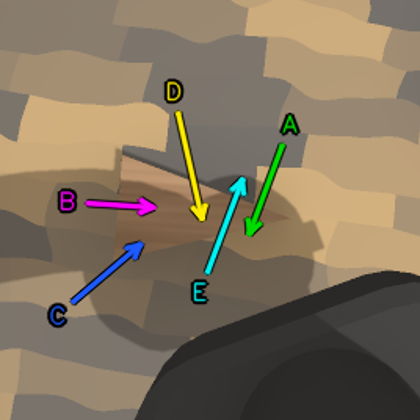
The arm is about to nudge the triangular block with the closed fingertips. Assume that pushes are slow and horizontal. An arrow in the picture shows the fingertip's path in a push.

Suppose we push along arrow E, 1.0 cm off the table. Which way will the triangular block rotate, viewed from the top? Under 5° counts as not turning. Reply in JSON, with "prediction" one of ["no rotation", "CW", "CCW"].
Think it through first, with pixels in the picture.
The push goes from [207, 272] to [242, 179].
In the picture, it goes mostly up.
The center of mass is at [179, 210].
The push's line passes right of the center of mass.
Pushing up, right of the center of mass, turns it counterclockwise.
Answer: {"prediction": "CCW"}
